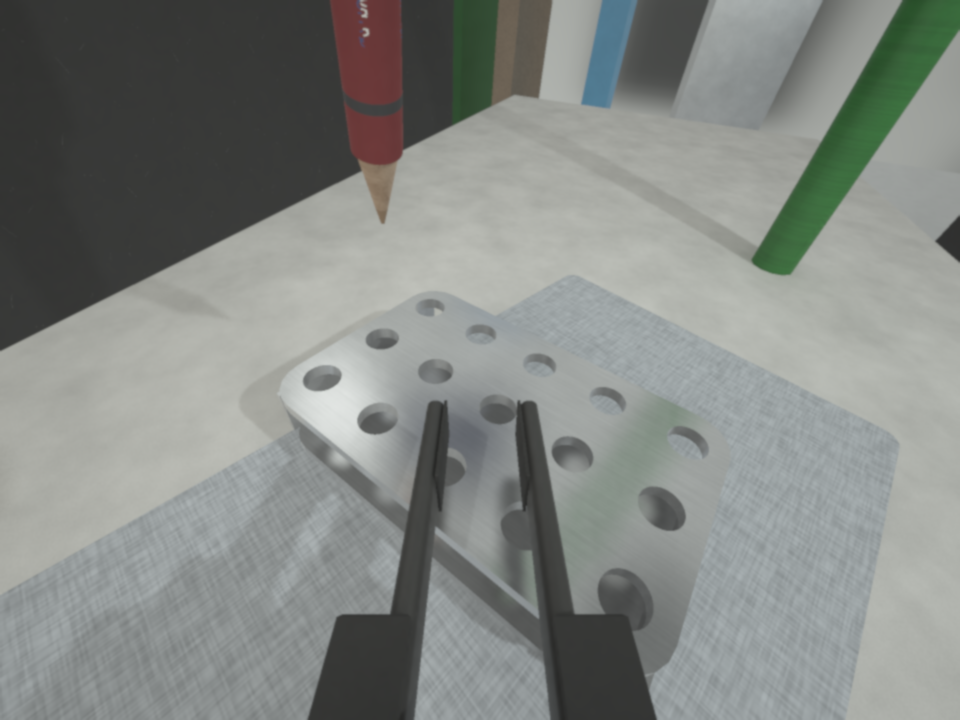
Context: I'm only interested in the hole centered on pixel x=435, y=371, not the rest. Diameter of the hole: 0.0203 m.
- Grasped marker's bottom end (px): (382, 222)
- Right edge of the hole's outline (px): (453, 369)
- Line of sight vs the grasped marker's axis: 48°
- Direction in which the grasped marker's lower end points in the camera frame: [-0.16, 0.48, 0.86]
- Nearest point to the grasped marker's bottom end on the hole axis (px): (431, 217)
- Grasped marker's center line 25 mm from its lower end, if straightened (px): (374, 153)
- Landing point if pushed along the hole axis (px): (400, 378)

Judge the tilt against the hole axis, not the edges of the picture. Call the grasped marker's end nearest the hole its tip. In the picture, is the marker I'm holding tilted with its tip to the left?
Yes

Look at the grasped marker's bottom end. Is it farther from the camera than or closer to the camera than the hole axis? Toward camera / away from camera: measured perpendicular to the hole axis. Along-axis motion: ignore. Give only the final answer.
Closer

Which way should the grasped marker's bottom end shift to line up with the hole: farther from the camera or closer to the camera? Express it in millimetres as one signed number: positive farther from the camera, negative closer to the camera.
4.2

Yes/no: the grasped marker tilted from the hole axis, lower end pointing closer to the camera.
No

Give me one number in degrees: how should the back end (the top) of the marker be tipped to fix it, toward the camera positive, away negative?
-18°
